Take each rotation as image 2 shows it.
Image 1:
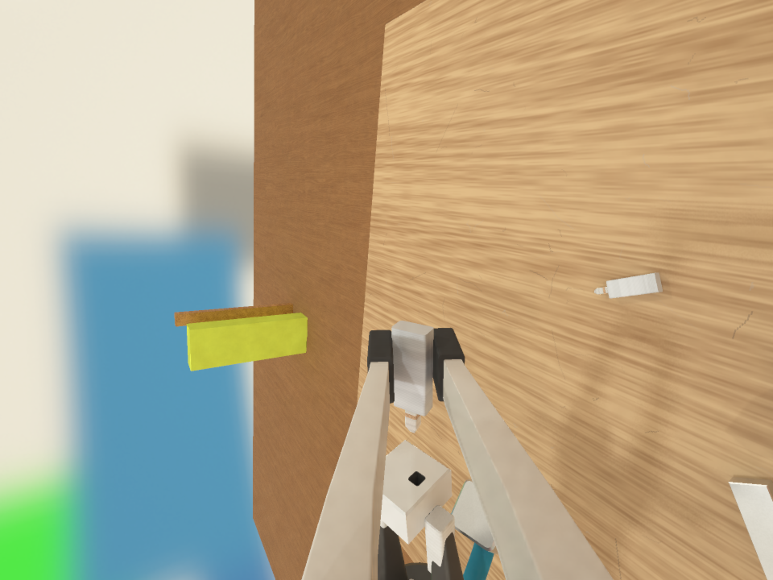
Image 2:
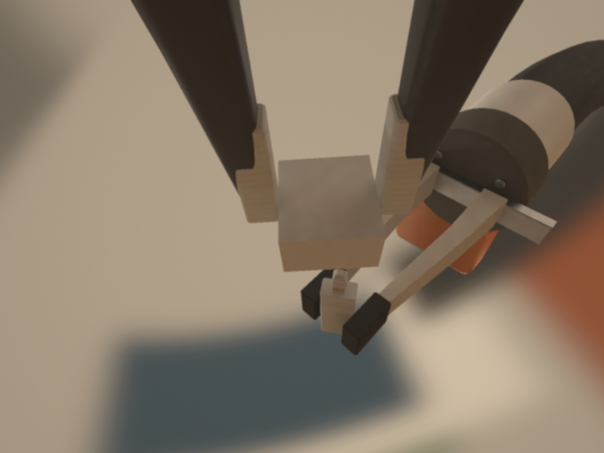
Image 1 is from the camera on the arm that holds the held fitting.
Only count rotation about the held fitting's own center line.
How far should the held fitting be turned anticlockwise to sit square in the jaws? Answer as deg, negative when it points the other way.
-32.0
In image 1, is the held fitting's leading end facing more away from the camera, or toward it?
Away
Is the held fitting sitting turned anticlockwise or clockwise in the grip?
Anticlockwise
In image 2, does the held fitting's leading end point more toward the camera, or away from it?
Toward
